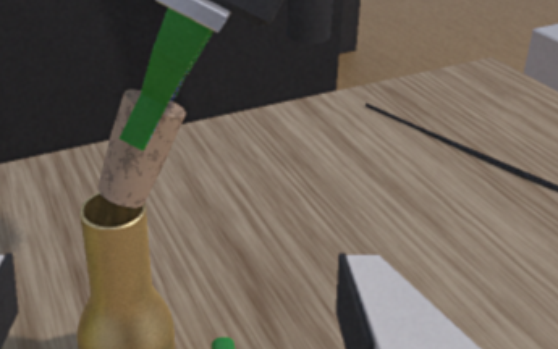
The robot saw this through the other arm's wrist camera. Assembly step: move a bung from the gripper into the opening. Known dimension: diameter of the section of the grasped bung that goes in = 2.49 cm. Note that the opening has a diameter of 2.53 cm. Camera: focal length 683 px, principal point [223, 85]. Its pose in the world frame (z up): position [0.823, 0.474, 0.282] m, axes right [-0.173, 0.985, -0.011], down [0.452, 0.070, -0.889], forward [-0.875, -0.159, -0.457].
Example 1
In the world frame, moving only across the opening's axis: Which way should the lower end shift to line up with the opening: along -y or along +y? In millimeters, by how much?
4.0 mm -y

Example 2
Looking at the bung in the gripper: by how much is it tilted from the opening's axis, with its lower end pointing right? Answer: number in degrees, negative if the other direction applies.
-24

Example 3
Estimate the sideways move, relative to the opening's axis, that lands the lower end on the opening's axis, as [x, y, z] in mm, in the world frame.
[1.1, -4.0, 0.0]

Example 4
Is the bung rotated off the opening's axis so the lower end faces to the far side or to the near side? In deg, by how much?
10° to the near side

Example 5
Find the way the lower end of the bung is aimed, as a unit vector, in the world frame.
[0.29, -0.32, -0.90]

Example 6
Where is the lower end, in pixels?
[121, 194]

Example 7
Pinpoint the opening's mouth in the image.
[112, 207]

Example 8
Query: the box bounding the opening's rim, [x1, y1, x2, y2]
[82, 190, 142, 226]

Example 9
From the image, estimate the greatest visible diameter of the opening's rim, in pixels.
60

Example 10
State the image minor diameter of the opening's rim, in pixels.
36

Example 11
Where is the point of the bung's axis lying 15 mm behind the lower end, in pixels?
[133, 163]

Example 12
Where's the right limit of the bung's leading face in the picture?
[144, 200]

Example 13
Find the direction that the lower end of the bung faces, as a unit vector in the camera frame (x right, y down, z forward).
[-0.36, 0.91, 0.21]

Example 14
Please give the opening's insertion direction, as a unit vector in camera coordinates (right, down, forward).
[0.01, 0.89, 0.46]

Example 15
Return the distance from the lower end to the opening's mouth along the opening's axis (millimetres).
6.6

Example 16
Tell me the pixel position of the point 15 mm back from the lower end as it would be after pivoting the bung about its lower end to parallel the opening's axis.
[118, 164]

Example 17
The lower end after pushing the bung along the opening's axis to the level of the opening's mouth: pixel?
[122, 207]

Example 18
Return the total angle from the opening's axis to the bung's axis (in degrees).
25
